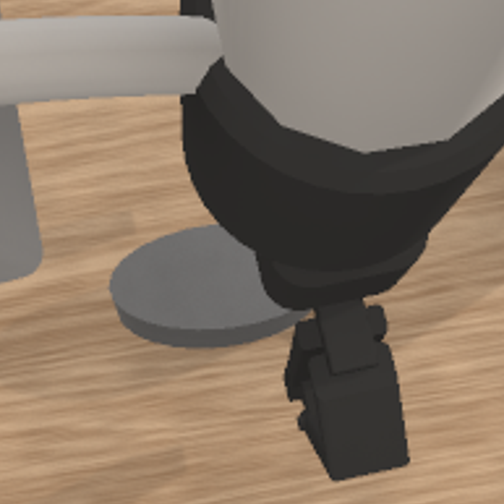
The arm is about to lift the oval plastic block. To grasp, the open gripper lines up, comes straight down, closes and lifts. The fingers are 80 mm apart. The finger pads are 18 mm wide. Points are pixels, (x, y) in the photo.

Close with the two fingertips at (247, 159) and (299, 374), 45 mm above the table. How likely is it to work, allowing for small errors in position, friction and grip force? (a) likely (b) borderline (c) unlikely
c
